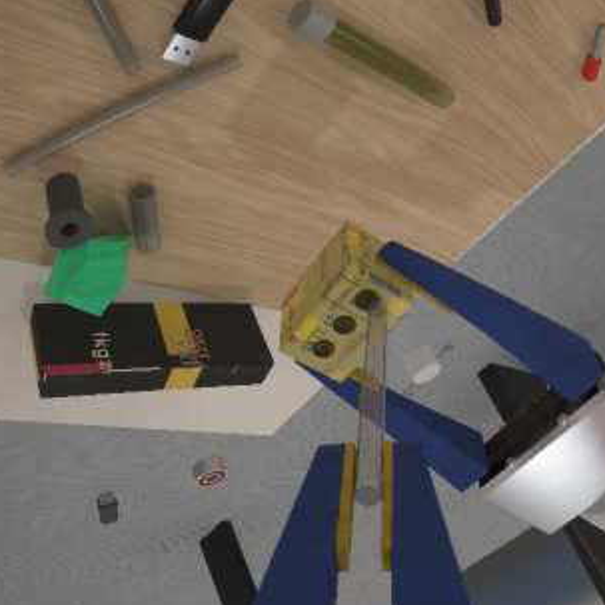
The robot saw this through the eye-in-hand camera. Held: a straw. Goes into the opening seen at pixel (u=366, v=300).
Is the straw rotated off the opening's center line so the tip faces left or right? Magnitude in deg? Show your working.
Tip at (378, 309)
50 mm back along its center line: (374, 378)
If it were straight, that would be at (389, 402)
The difference has a component of 12.8 px left
At about 3.24 px/mm, that's 12.8 / 3.24 = 4.0 mm
Its back end leans asin(4.0 / 50) = 5° that way, so its tip points right
Answer: 5° right

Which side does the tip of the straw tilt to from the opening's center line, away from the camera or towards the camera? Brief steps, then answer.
If it were straight, the straw would be seen about 36° from end-on
It's seen about 25° from end-on
Its back end leans 36 - 25 = 11° towards the camera, so its tip points away from the camera
Answer: away

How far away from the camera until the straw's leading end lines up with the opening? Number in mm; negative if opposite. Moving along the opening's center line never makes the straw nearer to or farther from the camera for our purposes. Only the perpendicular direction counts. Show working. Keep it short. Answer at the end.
Tip at (378, 309), opening at (366, 300)
Gap along the axis ≈ 2.1 mm
Pushed straight in, it lands at (377, 306)
Its miss has a component of 7.5 px away from the camera
Scale that way ≈ 2.2 px/mm
Offset = 7.5 / 2.2 = 3.4 mm
Answer: -3.4
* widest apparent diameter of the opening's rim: 25 px
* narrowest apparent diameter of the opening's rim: 21 px
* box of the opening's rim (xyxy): [354, 289, 379, 310]
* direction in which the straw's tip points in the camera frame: [-0.01, -0.58, 0.81]
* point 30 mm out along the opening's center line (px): (371, 350)
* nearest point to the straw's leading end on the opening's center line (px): (367, 303)
